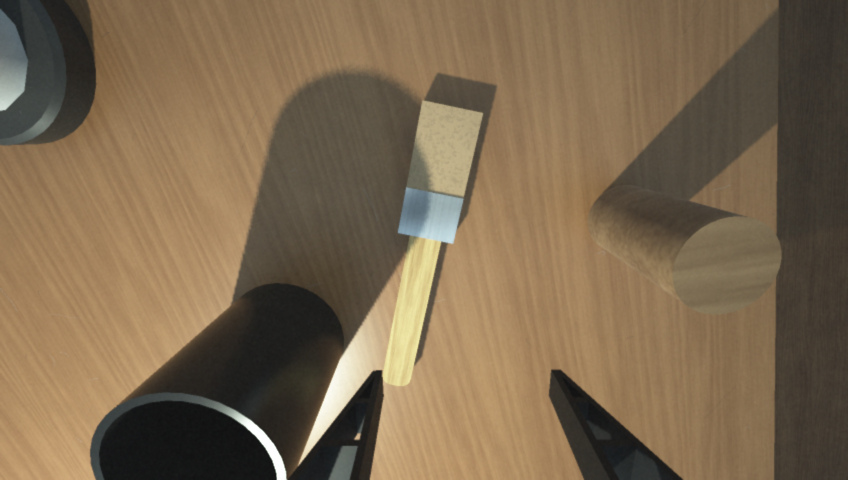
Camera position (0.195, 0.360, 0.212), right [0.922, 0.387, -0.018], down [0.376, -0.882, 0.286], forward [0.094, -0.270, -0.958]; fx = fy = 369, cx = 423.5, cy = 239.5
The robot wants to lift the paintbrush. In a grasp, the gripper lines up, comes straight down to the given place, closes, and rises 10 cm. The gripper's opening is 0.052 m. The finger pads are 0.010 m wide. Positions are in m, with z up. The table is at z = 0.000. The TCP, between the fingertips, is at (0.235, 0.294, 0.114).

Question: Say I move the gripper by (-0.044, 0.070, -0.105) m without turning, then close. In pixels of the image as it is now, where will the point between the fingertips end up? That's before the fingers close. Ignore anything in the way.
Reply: (426, 118)

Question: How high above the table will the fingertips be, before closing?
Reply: 0.009 m

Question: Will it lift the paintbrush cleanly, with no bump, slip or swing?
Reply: No.

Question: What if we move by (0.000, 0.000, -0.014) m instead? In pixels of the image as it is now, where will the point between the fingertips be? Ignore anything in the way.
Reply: (462, 357)

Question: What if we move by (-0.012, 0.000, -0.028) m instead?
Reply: (432, 323)

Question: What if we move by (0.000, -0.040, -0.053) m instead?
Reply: (420, 376)

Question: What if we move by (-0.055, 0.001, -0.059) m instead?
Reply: (343, 253)

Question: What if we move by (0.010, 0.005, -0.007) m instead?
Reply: (498, 366)

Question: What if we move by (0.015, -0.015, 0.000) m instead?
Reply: (489, 432)

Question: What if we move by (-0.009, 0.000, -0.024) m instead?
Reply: (438, 332)

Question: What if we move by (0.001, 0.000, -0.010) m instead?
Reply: (465, 365)
